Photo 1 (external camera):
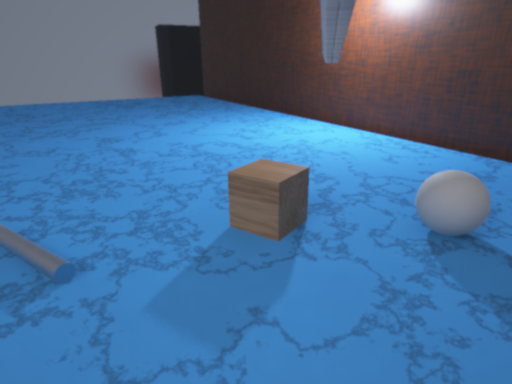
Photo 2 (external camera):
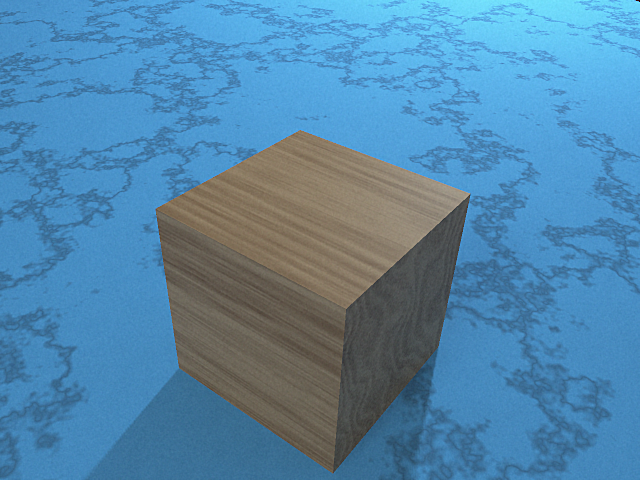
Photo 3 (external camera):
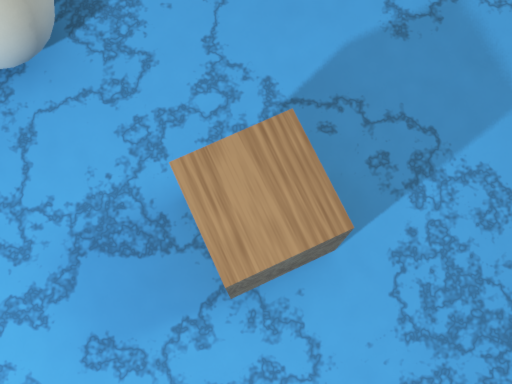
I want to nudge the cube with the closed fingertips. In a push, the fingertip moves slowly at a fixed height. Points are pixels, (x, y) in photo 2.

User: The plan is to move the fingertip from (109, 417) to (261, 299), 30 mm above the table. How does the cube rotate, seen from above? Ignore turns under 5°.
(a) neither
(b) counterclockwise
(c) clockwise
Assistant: c
